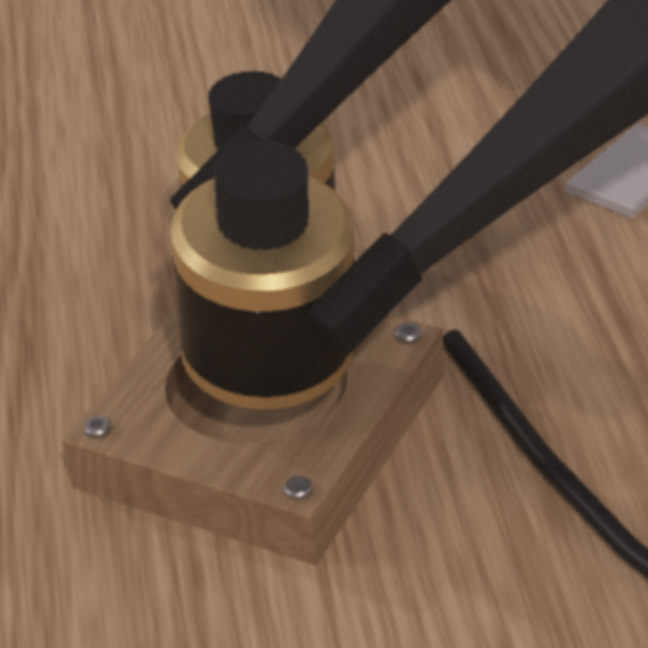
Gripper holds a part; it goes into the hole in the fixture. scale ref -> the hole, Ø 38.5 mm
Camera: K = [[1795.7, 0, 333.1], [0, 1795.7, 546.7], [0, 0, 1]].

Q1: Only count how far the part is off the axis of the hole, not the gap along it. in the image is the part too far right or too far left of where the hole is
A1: too far right

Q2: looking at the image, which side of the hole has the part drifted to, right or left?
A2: right

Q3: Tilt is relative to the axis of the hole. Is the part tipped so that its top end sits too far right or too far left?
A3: right

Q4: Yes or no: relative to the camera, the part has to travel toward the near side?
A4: No

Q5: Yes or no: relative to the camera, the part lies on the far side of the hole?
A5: No

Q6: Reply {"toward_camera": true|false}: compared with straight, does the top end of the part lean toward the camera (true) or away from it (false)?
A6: {"toward_camera": true}

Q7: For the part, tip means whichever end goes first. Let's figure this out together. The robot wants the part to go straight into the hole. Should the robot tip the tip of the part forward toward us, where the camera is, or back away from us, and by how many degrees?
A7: Forward toward us, 5.4 degrees.

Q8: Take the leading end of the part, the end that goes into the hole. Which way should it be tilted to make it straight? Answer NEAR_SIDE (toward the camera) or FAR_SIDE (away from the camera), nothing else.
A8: NEAR_SIDE
